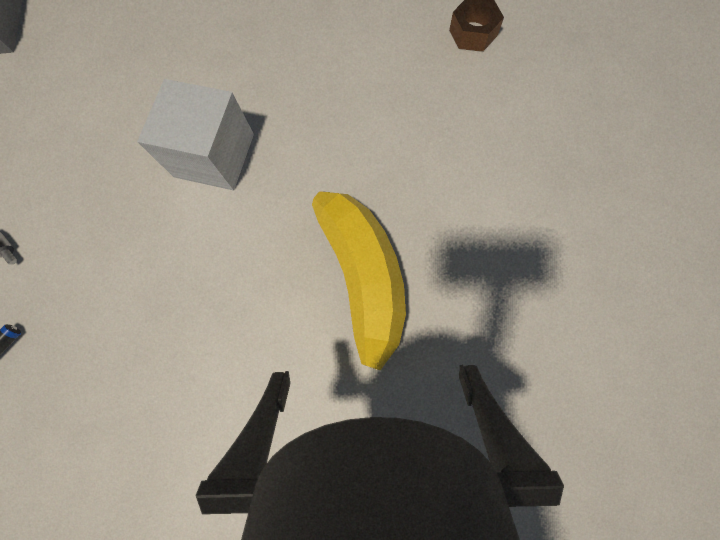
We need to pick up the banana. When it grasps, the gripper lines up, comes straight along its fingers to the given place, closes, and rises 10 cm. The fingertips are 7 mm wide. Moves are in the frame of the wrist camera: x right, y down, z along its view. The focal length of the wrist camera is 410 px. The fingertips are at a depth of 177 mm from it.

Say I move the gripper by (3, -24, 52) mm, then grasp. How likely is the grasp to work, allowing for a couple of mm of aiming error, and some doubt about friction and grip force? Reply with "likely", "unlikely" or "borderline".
unlikely

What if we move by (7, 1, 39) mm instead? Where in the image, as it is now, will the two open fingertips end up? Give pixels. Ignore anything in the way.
(314, 359) and (453, 354)

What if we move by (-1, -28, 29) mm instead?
(297, 306) and (442, 300)
